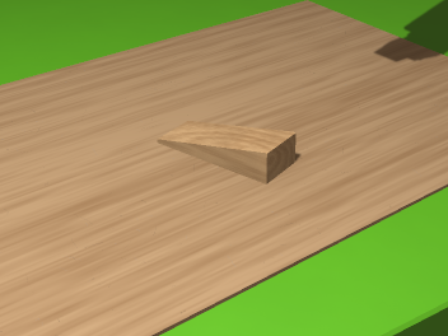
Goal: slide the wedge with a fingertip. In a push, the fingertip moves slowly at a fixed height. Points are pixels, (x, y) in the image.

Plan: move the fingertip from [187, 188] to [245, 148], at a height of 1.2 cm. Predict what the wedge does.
It slides, and turns counterclockwise by about 20° (seen from above).
